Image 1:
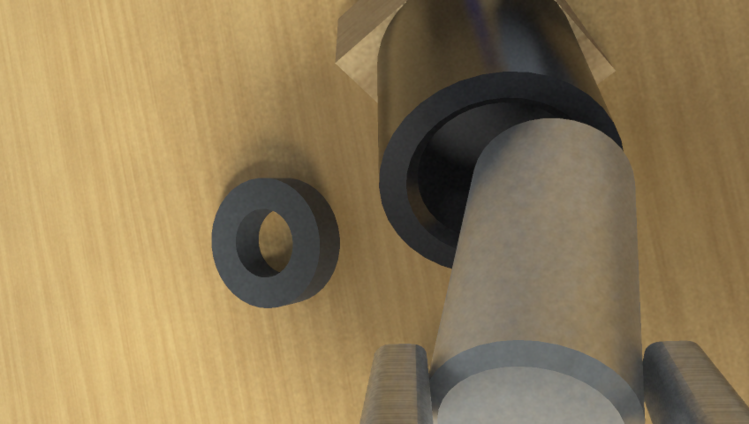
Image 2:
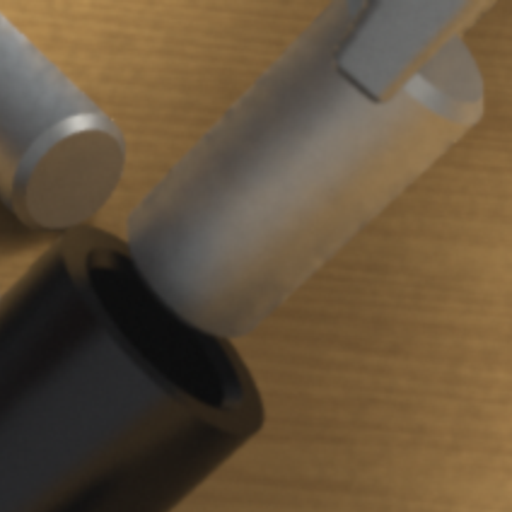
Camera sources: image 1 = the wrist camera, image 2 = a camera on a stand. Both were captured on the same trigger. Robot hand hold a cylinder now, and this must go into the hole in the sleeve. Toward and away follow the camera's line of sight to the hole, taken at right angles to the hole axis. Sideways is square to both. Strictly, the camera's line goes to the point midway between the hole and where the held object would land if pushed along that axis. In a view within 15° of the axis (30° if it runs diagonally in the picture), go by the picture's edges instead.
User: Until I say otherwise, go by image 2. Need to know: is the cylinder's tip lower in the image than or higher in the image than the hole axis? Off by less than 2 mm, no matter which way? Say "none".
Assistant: higher
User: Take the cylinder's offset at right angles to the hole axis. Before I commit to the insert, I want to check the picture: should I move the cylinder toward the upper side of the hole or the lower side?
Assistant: Move it toward the lower side in the picture.
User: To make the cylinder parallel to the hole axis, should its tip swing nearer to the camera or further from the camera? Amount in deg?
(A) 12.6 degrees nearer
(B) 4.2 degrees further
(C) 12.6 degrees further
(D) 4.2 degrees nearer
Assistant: A
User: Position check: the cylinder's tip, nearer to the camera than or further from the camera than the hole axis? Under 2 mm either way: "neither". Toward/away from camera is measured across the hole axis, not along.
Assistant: further
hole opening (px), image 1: (501, 181)
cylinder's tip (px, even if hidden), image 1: (552, 180)
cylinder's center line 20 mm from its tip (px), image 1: (545, 257)
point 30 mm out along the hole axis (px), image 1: (527, 300)
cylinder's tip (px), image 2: (185, 277)
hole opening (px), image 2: (165, 328)
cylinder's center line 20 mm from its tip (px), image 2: (271, 192)
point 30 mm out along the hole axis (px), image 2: (309, 189)
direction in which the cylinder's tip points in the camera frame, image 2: [-0.61, 0.52, 0.60]
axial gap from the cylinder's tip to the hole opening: 0.5 cm
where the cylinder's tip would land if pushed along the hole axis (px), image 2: (161, 300)
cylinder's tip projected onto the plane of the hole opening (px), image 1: (547, 162)
